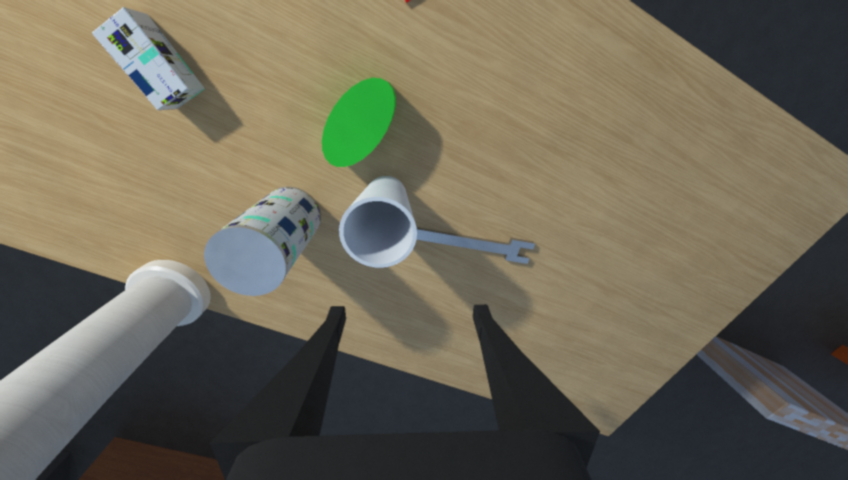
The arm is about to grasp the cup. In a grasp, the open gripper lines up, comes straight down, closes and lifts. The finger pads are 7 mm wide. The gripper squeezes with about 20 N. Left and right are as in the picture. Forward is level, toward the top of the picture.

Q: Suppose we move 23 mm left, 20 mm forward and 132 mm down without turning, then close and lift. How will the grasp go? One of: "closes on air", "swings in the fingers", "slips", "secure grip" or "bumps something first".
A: secure grip
